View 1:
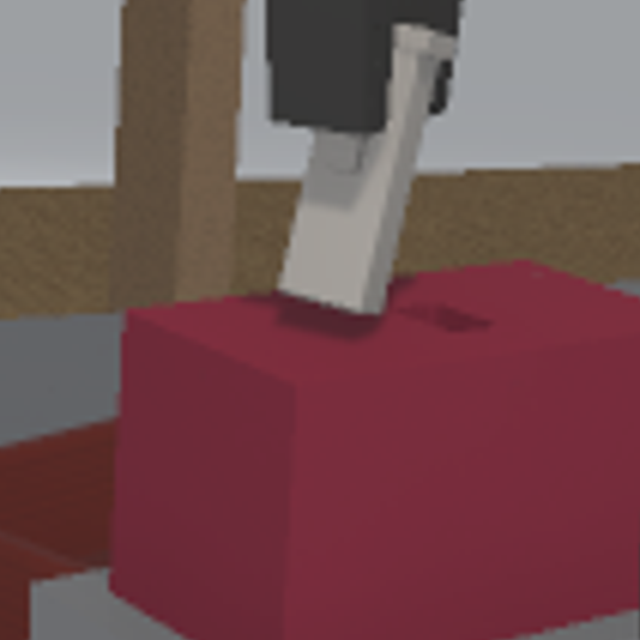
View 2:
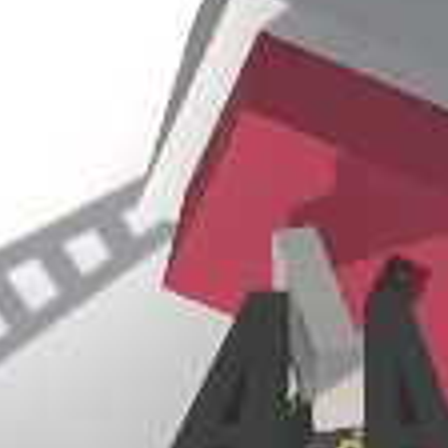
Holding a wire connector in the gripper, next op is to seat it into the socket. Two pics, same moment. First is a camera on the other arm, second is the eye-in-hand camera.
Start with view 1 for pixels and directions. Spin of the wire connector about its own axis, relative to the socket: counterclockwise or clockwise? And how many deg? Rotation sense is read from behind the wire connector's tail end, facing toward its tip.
Counterclockwise, 25°
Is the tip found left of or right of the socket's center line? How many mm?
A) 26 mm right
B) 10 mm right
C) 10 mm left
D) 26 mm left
C
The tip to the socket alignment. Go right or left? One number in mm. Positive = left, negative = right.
-10
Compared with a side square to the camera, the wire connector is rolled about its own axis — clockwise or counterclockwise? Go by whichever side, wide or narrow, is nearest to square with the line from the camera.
Clockwise
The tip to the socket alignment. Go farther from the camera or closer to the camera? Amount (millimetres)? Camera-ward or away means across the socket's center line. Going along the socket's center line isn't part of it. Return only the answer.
Farther, 8 mm
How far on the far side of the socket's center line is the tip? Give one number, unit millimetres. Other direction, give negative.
-8
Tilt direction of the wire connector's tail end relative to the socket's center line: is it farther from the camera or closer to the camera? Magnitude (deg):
Farther, 11°
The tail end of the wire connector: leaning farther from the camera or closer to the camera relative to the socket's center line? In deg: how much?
Farther, 11°
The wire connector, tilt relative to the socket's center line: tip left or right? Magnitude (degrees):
Left, 10°
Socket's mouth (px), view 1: (444, 317)
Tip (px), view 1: (329, 304)
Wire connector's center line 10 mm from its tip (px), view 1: (355, 190)
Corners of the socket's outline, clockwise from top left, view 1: (389, 309), (436, 302), (500, 326), (452, 332)
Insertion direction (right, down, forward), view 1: [-0.05, 0.99, 0.10]
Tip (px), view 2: (294, 257)
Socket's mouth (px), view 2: (396, 291)
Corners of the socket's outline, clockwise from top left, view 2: (390, 251), (433, 270), (403, 329), (359, 311)
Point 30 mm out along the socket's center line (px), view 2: (400, 444)
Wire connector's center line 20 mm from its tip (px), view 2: (331, 361)
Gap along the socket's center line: 3 mm
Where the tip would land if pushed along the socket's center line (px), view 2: (295, 246)
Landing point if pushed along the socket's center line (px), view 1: (327, 332)
